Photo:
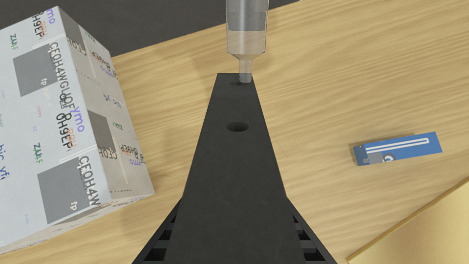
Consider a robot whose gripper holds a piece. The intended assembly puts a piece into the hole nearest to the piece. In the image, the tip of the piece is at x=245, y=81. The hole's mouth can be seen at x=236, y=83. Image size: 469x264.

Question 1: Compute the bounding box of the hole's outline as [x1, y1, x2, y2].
[229, 81, 243, 85]
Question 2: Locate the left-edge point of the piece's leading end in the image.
x=239, y=81
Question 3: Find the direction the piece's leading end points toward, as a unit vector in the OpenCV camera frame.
[0.00, 0.89, 0.46]
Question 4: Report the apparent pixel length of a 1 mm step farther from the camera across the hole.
0.6
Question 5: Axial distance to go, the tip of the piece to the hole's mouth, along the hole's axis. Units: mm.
1.7 mm
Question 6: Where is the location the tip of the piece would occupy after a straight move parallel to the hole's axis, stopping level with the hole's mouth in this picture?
x=245, y=85
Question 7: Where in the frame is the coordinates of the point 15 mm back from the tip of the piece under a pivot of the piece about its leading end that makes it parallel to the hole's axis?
x=246, y=43
